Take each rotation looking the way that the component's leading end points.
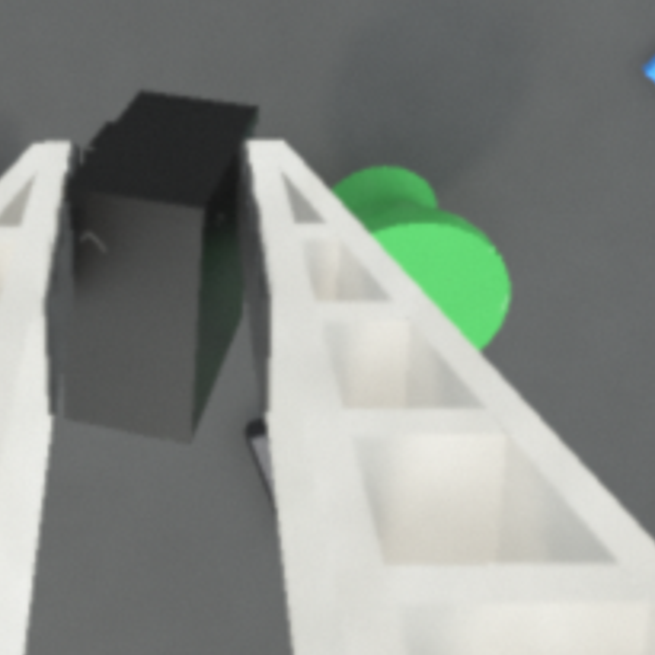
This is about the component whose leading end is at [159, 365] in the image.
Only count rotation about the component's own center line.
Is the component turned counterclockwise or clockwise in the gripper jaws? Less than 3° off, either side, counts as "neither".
clockwise

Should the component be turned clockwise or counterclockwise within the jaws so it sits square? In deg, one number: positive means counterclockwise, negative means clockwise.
15

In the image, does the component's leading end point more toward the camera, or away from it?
away
